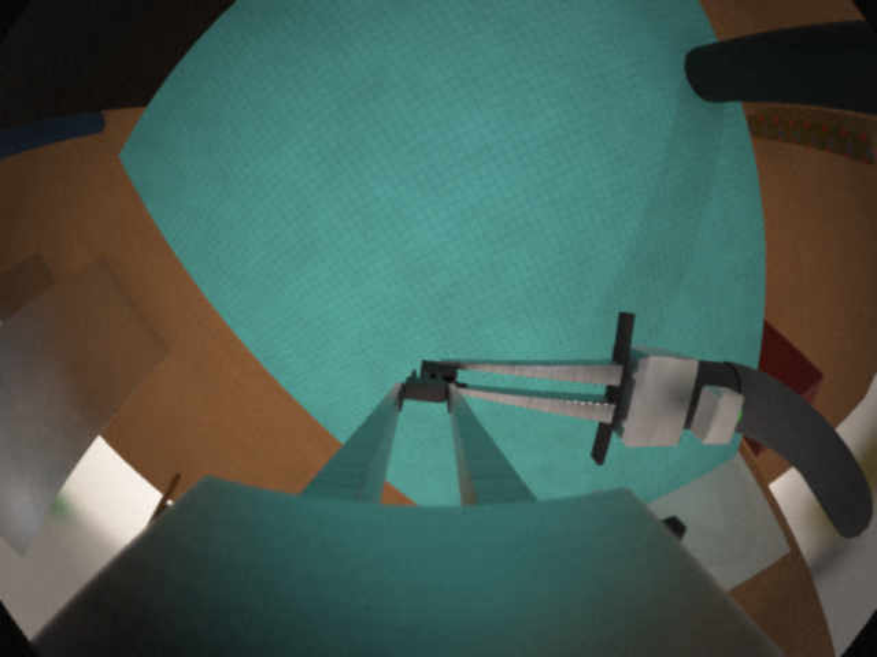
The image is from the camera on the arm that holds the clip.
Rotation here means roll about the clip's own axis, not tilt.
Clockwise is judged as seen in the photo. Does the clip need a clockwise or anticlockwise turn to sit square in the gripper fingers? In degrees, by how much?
Anticlockwise, 5.1°

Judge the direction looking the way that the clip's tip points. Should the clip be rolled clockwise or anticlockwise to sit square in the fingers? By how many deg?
Anticlockwise, 5.1°
